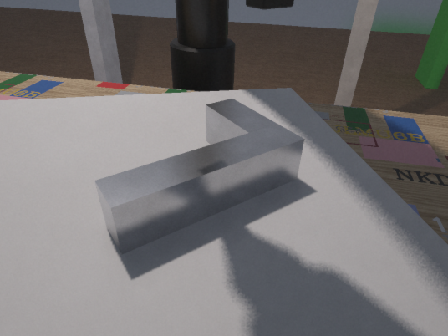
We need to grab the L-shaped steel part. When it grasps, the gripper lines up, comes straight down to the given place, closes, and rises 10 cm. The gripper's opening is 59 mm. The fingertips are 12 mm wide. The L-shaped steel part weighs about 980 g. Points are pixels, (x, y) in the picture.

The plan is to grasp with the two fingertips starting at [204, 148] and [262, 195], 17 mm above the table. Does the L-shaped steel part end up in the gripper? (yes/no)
yes
